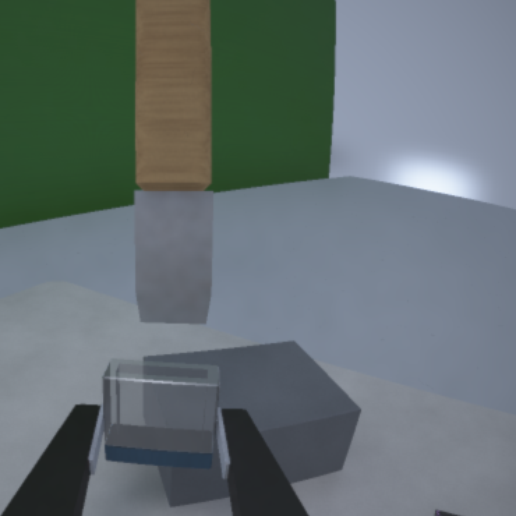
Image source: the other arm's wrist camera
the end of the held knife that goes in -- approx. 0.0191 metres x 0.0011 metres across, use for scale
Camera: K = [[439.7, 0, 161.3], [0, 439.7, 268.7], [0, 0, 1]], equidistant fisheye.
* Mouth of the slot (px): (162, 371)
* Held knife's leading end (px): (173, 323)
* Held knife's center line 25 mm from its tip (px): (173, 225)
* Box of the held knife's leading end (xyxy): [141, 321, 205, 324]
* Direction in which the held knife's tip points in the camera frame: [0.00, 0.98, 0.21]
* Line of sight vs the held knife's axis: 70.7°
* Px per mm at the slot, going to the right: 3.9
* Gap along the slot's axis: 11.1 mm
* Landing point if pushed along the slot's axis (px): (171, 361)

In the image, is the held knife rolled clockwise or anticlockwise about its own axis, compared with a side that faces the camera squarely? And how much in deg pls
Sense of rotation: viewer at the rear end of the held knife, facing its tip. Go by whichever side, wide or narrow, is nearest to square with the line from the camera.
4.2° clockwise

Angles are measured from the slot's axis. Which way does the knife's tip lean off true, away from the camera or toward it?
Toward

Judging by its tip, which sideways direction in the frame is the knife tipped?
Right

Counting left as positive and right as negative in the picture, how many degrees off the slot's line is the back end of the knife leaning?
1.8°

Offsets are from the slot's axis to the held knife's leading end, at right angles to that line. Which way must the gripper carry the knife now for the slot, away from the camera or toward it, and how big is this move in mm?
Toward the camera, 5.7 mm.
